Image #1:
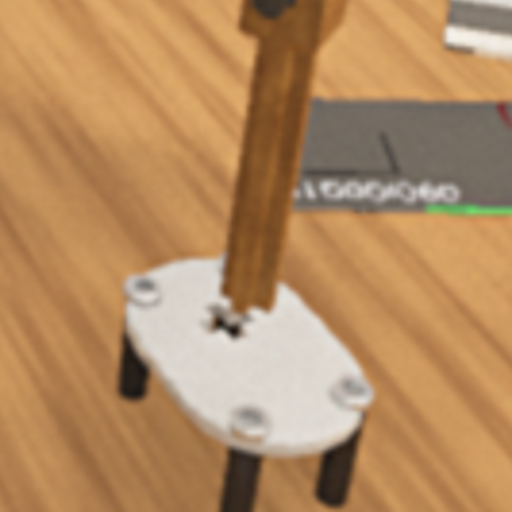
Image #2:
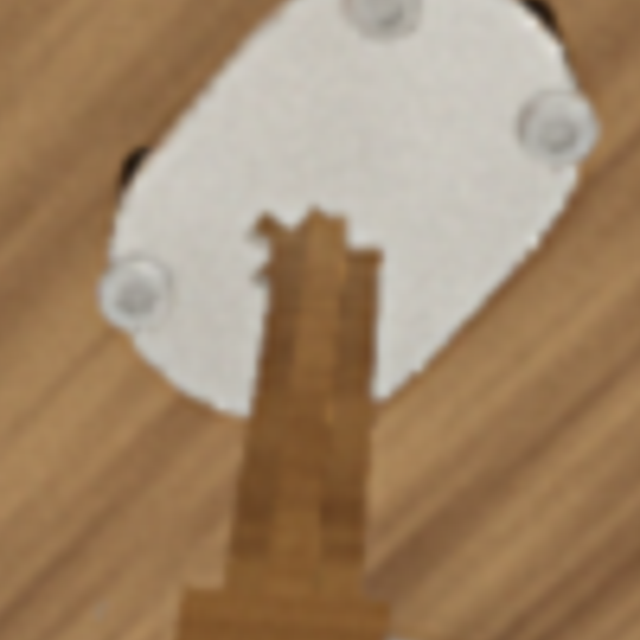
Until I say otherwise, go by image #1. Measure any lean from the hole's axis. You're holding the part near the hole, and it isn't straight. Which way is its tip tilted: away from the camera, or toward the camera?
toward

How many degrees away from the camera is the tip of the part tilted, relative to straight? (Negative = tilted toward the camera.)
-5°

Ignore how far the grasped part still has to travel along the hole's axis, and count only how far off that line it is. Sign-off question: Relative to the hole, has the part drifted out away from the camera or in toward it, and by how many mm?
In toward the camera, 3.1 mm

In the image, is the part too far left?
No

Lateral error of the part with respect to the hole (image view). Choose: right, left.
Right
